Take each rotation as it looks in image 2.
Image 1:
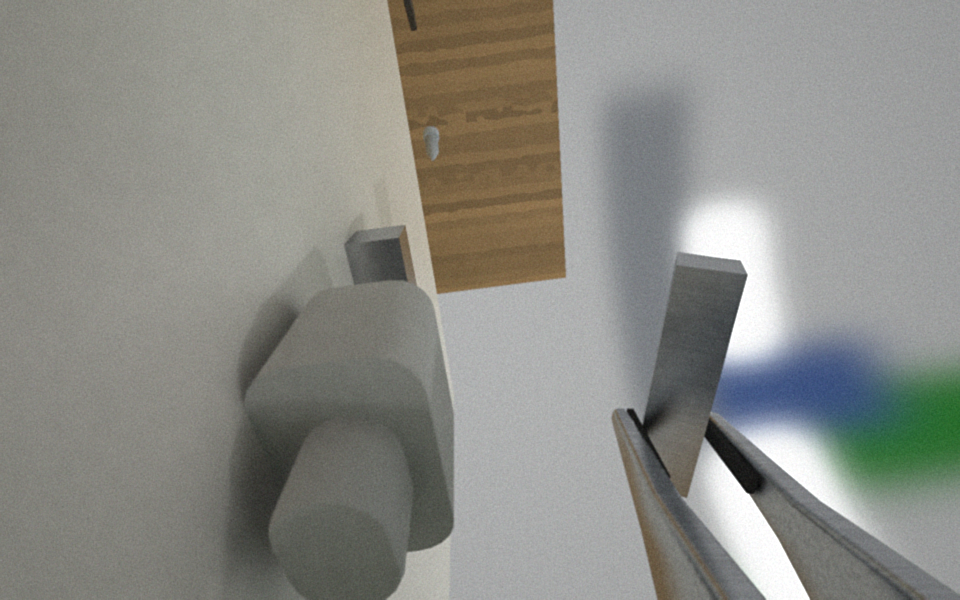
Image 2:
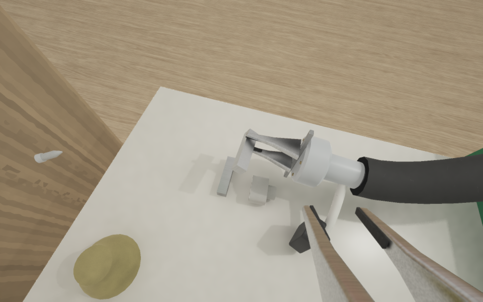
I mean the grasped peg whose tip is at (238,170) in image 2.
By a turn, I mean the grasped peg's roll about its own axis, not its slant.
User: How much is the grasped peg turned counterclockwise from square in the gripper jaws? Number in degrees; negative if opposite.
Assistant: -23.7
